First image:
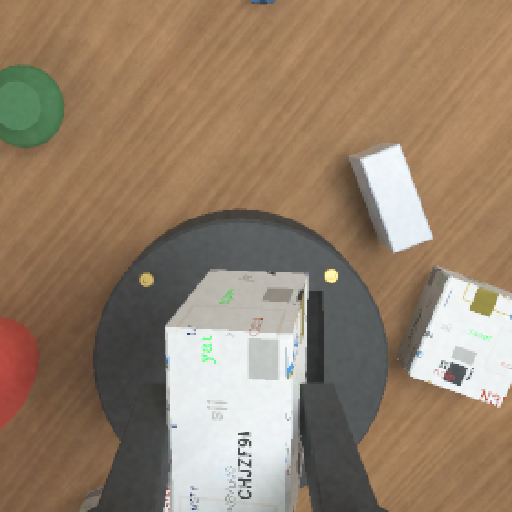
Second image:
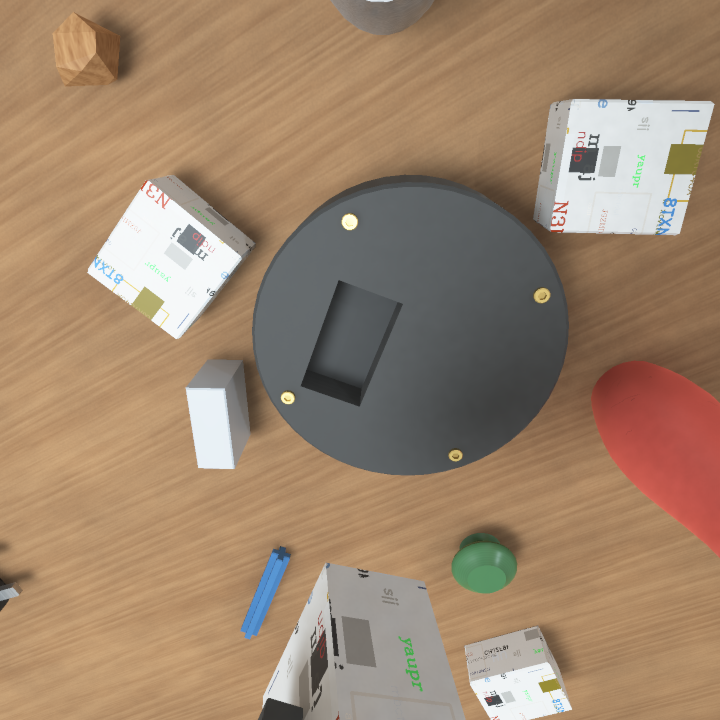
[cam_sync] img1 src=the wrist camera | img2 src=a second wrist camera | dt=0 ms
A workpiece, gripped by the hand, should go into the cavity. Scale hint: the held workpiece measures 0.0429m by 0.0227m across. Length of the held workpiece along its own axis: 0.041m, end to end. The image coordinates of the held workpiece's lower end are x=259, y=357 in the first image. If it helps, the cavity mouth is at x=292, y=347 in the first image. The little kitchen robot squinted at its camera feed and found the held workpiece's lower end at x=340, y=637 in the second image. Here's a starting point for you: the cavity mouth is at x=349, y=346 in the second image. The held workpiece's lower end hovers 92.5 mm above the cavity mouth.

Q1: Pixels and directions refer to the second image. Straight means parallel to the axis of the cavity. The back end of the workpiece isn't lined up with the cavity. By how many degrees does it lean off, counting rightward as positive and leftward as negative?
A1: +10°
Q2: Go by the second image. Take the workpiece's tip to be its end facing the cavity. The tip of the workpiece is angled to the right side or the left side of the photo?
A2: It is angled to the left side.
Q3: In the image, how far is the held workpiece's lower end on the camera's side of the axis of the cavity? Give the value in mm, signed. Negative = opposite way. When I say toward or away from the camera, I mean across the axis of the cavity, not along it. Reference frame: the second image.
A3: -31.8
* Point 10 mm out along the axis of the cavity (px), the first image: x=294, y=356
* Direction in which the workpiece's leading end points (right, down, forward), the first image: [0.17, -0.21, 0.96]
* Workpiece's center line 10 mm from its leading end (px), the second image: x=344, y=680
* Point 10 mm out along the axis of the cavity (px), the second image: x=347, y=357
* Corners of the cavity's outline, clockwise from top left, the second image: x=338, y=280, x=403, y=303, x=359, y=406, x=300, y=386
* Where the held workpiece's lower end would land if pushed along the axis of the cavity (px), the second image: x=360, y=423
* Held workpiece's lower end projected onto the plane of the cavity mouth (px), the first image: x=251, y=273
